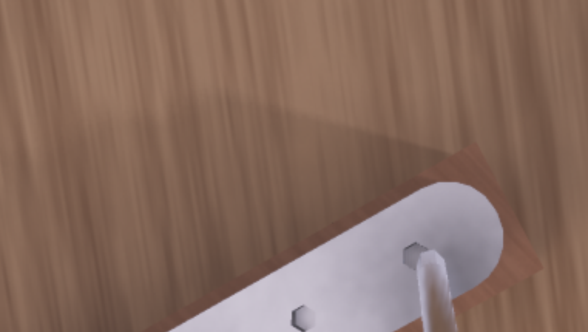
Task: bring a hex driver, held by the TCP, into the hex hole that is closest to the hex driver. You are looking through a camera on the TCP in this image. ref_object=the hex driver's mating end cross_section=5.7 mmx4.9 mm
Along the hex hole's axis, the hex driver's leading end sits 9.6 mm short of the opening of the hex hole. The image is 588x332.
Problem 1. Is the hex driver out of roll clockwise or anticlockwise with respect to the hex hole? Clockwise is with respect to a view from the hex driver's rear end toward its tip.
Clockwise

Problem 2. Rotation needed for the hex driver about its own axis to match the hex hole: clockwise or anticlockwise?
Anticlockwise

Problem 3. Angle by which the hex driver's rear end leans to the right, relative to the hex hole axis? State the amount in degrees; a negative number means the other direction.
4

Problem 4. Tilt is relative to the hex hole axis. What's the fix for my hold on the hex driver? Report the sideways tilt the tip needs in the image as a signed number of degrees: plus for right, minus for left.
4°

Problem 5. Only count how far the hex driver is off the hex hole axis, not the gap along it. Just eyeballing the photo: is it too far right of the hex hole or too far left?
It's too far right.

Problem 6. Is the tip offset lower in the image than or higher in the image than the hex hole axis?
Lower

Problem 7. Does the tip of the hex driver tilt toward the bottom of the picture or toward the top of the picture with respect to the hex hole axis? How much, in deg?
Up, 18 deg

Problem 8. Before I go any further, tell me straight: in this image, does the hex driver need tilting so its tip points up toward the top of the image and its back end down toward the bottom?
No

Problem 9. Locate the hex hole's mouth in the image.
(415, 256)

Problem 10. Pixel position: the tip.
(430, 262)

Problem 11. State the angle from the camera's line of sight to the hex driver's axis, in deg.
17 deg

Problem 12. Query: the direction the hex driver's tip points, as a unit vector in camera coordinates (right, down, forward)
[0.03, -0.41, 0.91]

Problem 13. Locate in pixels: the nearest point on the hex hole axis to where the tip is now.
(414, 255)

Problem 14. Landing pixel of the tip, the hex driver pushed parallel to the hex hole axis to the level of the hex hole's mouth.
(431, 263)

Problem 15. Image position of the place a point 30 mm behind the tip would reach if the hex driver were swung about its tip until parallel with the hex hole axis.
(427, 258)

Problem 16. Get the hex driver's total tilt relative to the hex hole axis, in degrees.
19 deg
